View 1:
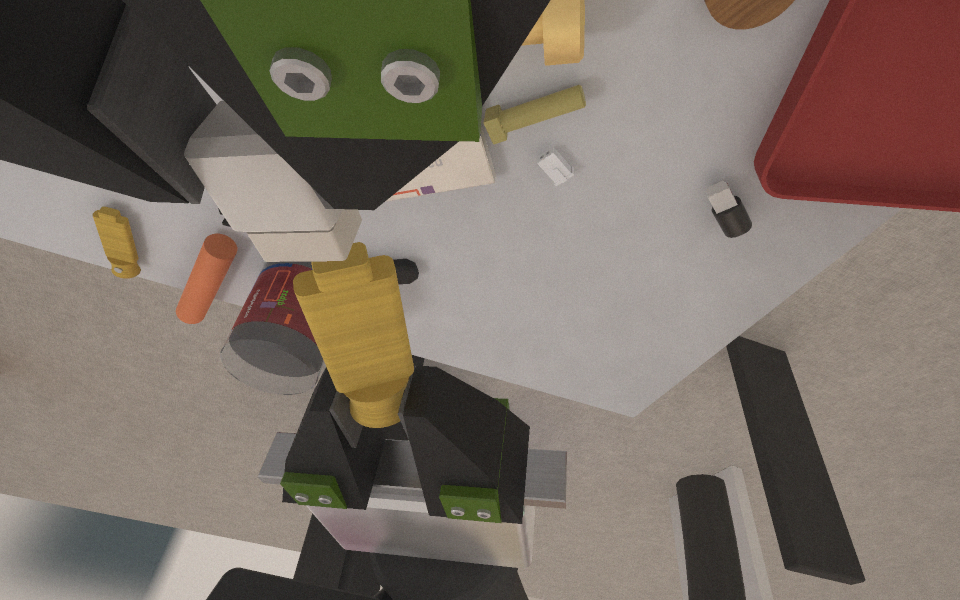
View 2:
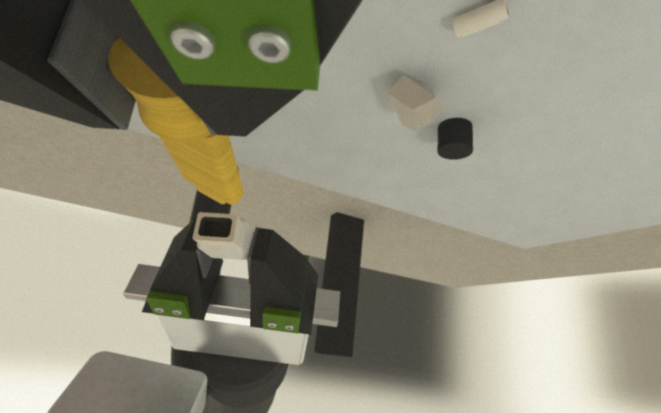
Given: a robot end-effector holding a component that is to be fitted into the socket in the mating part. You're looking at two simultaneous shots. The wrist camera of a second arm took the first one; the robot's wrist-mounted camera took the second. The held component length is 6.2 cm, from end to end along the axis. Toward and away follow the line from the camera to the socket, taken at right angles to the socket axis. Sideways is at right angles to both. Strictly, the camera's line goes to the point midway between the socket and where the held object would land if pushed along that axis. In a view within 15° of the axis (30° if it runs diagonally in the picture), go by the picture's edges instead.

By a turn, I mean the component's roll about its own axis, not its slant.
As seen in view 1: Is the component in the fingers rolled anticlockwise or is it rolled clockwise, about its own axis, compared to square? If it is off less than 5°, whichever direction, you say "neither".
Anticlockwise
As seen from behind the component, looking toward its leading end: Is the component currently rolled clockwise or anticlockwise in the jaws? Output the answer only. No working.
Clockwise
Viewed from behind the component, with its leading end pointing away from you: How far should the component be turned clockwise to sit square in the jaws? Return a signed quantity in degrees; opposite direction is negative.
-24
